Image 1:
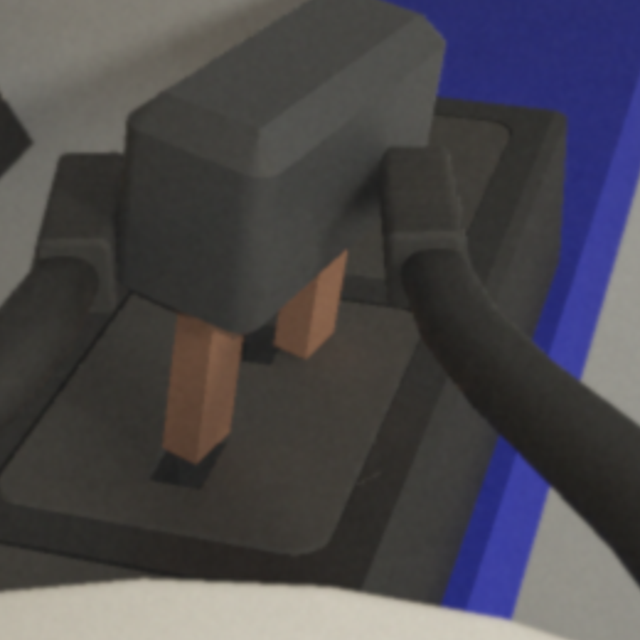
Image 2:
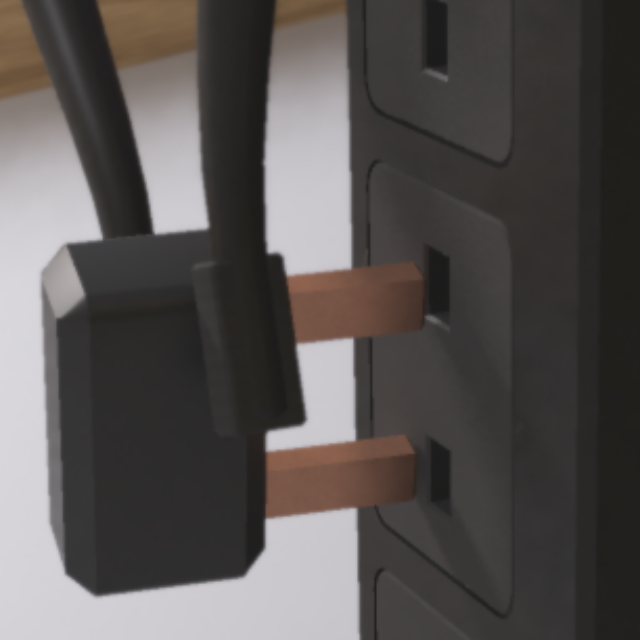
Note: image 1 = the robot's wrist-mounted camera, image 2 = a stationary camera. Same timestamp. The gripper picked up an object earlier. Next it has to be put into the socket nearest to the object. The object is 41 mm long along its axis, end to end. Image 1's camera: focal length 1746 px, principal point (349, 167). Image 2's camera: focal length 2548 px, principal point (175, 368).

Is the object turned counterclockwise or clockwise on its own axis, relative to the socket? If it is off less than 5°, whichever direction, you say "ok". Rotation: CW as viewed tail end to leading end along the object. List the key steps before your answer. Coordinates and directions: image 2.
Across its leading end, its midline runs from (412, 490) to (423, 269)
Matched to the socket, that would run from (419, 502) to (414, 259)
So it's rolled about 12° clockwise
Final answer: clockwise

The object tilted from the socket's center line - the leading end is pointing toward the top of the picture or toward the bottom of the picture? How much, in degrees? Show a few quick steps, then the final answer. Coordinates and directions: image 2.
Leading end at (417, 383)
30 mm back along its center line: (150, 414)
If it were straight, that would be at (161, 425)
The difference has a component of 12.8 px toward the top of the picture
At about 9.35 px/mm, that's 12.8 / 9.35 = 1.4 mm
Its tail end leans asin(1.4 / 30) = 3° that way, so its leading end points toward the bottom of the picture
Final answer: 3° down

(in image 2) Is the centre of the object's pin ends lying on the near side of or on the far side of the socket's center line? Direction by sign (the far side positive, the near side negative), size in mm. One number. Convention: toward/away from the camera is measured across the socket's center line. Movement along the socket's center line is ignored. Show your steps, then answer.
Image 2: leading end at (417, 383), socket at (437, 384)
Image 1: leading end at (252, 390), socket at (223, 396)
Let g be the gap along the axis, d the offset away from image 2's camera, and s the offset downward in image 2
s ≈ -0.5 mm
In image 2 it looks 2.2 mm out along the axis: 0.91 g + 0.42 d = 2.2
In image 1 it looks 3.1 mm across the axis (right is positive): 1.0 d + 0.01 s = 3.1
Solving: g = 1.0 mm, d = 3.1 mm
Final answer: 3.1

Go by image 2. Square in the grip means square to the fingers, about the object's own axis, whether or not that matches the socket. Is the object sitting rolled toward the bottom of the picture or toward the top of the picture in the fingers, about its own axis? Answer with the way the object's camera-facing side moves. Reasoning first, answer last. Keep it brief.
Across its leading end, its midline runs from (412, 490) to (423, 269)
Square in the fingers, that would run from (431, 510) to (403, 255)
So it's rolled about 30° toward the bottom of the picture
Final answer: down

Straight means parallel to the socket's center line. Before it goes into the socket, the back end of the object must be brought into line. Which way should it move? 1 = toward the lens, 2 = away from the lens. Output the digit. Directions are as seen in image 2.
1

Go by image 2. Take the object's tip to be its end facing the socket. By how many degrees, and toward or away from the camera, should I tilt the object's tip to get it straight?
9 degrees, away from the camera.

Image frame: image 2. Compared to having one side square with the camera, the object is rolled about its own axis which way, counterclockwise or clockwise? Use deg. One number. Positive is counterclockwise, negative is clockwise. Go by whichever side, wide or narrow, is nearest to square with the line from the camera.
-32
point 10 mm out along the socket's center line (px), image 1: (218, 318)
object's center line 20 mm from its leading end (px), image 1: (274, 232)
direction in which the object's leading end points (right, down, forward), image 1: [-0.14, 0.85, 0.50]
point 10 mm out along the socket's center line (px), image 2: (353, 398)
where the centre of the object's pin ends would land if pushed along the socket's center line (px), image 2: (425, 381)
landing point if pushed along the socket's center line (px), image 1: (252, 397)
